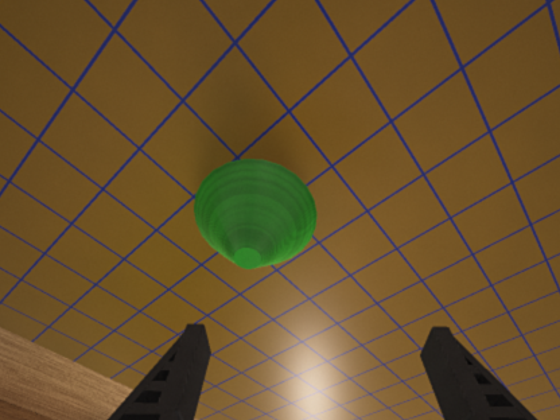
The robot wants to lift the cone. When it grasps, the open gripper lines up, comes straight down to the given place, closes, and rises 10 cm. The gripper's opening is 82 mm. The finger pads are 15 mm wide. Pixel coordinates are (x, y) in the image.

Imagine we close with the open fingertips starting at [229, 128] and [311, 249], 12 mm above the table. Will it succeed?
No
